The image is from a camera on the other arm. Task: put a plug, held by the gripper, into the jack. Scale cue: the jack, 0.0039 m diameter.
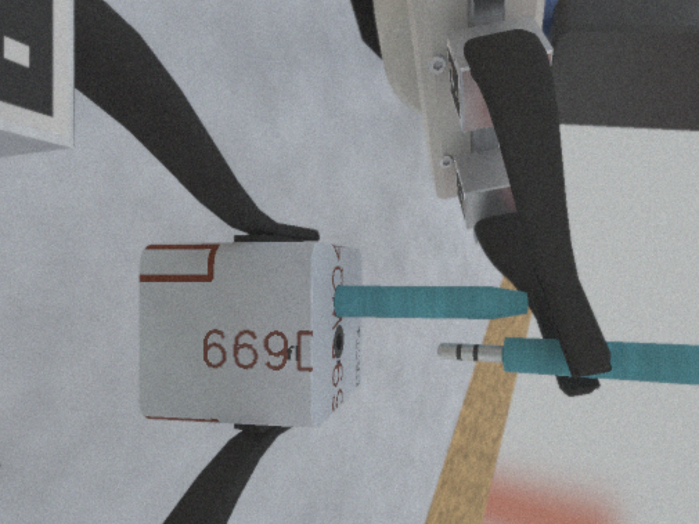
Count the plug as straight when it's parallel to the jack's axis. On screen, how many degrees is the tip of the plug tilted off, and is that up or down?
2°, up
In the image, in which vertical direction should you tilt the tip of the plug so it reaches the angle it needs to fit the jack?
Down
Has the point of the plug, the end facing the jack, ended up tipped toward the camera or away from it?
Away from it
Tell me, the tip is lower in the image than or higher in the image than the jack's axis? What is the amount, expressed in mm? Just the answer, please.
1.4 mm lower
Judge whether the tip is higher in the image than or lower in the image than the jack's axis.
Lower
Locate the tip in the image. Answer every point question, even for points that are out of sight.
x=438, y=350
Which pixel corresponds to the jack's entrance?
x=338, y=341
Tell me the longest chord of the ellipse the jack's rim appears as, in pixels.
17
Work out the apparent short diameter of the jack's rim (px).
5
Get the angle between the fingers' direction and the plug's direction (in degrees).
108
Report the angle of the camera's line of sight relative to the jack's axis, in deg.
73
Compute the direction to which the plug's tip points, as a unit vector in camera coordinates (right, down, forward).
[-0.94, 0.01, 0.33]
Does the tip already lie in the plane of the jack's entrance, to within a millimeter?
No
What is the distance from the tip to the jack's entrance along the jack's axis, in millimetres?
22.4
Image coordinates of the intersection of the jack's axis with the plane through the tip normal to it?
x=439, y=344
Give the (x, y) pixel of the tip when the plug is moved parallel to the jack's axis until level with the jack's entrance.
x=337, y=348
